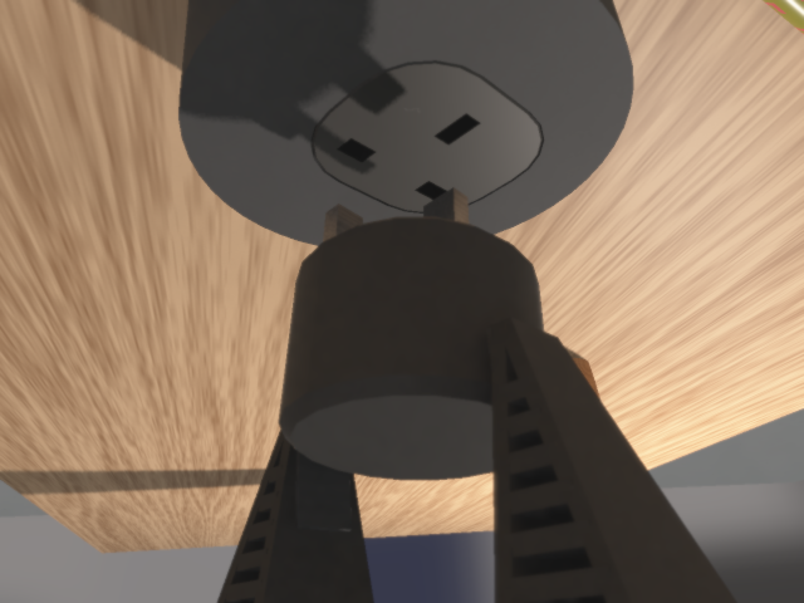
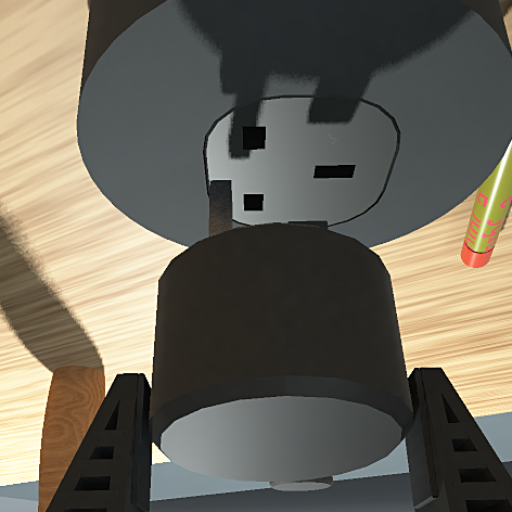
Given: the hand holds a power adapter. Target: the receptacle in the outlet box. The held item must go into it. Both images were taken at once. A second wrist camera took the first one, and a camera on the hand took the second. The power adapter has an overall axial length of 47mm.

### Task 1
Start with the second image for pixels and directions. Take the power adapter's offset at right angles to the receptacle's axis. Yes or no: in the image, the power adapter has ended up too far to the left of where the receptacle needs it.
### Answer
Yes

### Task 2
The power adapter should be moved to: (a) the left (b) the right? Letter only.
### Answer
b

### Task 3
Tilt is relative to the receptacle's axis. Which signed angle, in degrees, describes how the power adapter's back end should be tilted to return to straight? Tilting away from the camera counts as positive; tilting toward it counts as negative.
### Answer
+7.7°

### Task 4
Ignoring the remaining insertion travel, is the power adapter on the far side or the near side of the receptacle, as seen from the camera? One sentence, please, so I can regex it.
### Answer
It is on the far side.
